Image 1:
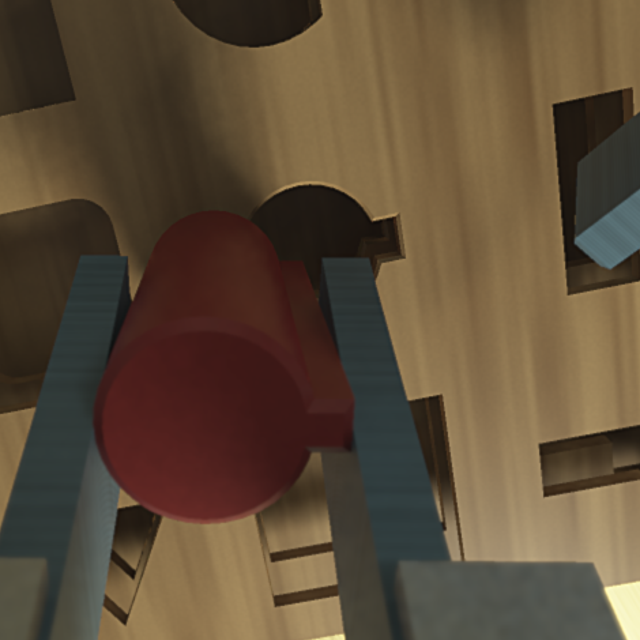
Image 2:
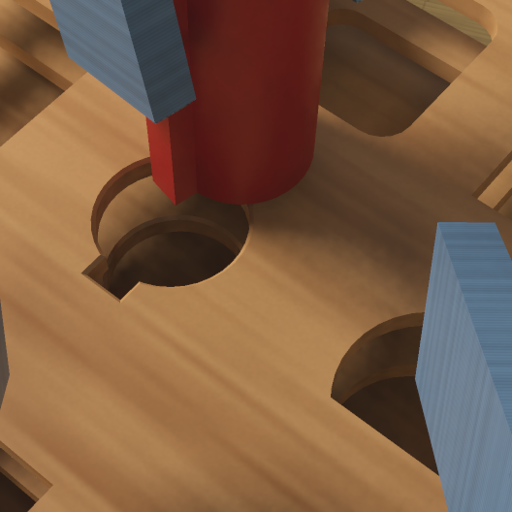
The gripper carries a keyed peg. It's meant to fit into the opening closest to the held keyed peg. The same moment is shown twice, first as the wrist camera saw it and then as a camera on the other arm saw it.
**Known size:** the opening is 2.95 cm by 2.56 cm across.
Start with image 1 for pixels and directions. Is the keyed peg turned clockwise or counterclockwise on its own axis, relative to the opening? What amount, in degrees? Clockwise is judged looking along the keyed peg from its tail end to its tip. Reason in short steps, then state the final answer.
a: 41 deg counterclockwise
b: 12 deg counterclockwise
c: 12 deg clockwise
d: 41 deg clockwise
Across its tip, its midline runs from (144, 274) to (284, 276)
Matched to the opening, that would run from (146, 289) to (283, 261)
So it's rolled about 12° clockwise
So: c
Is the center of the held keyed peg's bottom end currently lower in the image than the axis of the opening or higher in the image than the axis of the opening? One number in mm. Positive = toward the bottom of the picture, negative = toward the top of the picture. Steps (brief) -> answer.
Tip at (214, 275), opening at (309, 254)
Gap along the axis ≈ 0.1 mm
Pushed straight in, it lands at (214, 275)
Its miss has a component of 20.7 px toward the bottom of the picture
Scale that way ≈ 5.29 px/mm
Offset = 20.7 / 5.29 = 3.9 mm
So: 3.9
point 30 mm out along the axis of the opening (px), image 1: (327, 294)
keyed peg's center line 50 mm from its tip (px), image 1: (209, 360)
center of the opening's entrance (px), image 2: (172, 218)
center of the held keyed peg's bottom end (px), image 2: (241, 149)
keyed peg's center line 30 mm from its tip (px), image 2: (242, 18)
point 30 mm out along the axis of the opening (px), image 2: (160, 94)
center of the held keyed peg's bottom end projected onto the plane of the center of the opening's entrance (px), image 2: (241, 150)
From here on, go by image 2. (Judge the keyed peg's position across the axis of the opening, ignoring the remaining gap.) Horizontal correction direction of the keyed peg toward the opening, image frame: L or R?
L
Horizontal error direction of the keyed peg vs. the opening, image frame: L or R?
R
